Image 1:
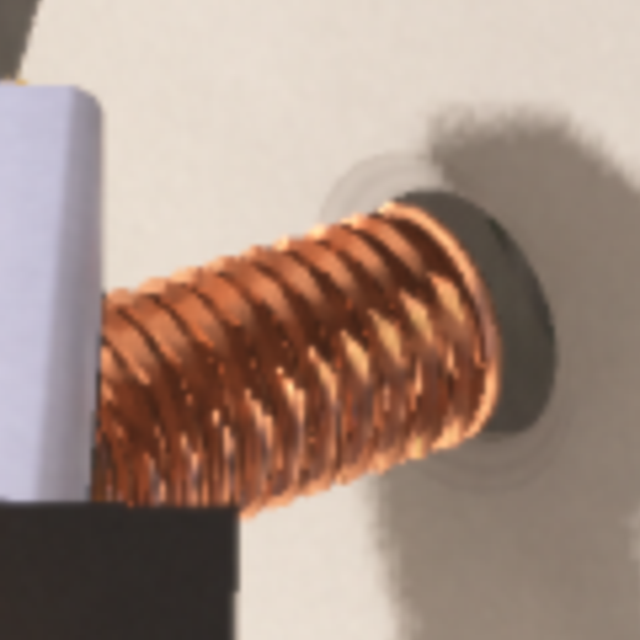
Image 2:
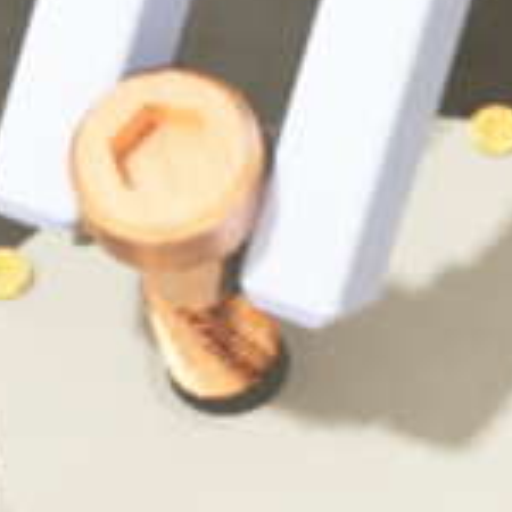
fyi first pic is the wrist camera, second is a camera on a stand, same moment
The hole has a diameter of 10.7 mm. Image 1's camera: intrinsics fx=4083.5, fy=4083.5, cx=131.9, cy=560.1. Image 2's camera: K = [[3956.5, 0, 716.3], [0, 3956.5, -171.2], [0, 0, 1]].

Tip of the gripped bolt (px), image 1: [433, 321]
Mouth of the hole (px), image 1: [439, 325]
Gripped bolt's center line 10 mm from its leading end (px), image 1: [223, 391]
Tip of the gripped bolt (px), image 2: [222, 346]
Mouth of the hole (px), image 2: [228, 359]
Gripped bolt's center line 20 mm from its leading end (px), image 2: [191, 245]
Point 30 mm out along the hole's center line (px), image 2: [208, 155]
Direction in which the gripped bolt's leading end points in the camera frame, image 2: [0.02, 0.53, 0.85]
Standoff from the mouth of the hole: 0.9 mm
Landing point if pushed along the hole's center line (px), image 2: [222, 352]
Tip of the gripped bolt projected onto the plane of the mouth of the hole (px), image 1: [448, 313]
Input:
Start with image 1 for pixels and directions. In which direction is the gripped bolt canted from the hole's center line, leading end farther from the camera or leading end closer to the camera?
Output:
Closer
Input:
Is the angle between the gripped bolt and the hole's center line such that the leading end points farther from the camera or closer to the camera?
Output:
Closer
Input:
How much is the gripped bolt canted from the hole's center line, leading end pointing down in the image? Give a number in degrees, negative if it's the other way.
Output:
6
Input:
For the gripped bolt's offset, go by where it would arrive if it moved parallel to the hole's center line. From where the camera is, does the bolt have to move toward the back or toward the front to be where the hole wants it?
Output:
back
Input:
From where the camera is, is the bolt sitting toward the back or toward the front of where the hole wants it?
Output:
front
